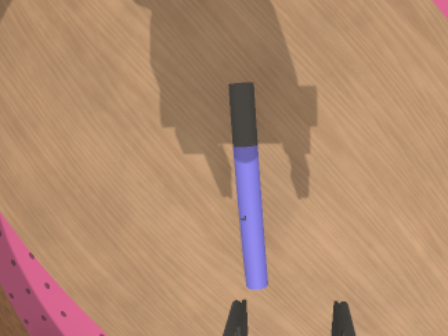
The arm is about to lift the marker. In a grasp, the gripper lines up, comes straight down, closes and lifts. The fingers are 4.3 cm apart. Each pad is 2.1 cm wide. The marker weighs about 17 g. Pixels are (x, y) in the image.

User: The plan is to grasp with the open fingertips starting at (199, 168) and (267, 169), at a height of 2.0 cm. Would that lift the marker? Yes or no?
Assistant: No
